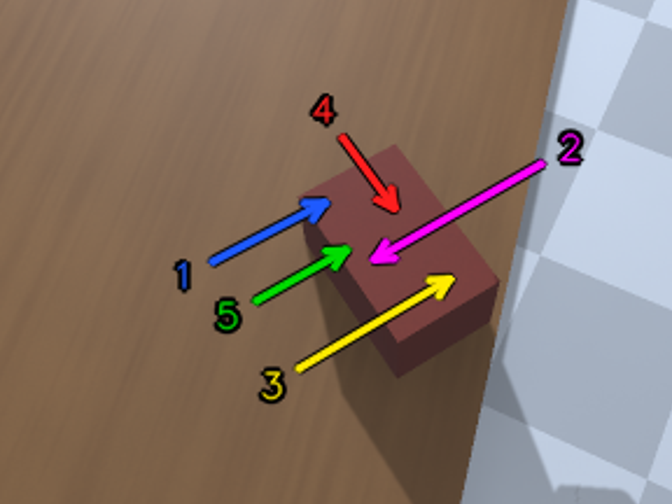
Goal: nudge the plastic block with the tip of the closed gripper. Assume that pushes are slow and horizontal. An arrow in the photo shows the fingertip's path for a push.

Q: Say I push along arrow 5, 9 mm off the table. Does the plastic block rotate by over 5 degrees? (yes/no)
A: yes
